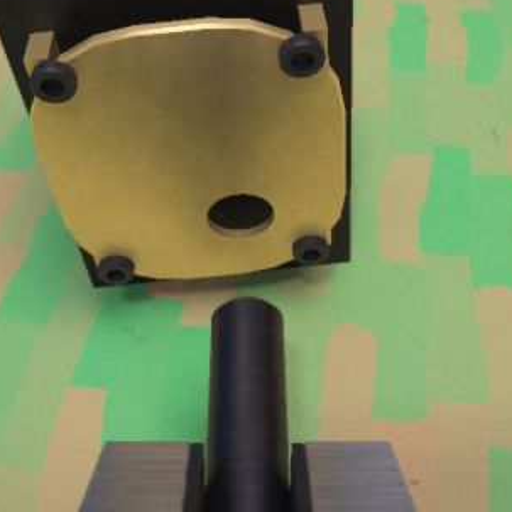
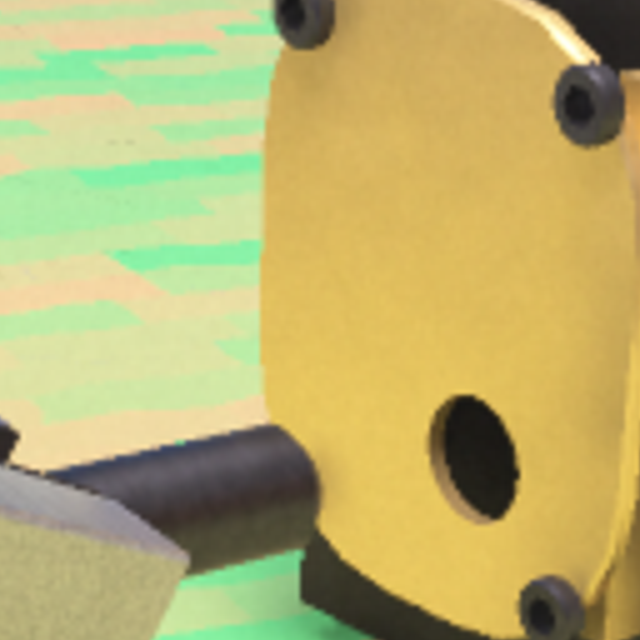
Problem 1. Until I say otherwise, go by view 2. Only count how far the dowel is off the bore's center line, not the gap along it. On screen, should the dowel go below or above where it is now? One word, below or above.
below
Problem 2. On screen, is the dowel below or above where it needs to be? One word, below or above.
above
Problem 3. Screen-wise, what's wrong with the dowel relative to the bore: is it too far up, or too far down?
It's too far up on the screen.
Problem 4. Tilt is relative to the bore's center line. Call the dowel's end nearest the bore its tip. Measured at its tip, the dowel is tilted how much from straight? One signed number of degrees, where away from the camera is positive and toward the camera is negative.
-3°
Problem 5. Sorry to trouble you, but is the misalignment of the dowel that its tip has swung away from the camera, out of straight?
No
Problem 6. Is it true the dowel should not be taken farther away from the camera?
No
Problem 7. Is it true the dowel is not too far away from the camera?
Yes
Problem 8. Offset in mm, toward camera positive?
1.1 mm
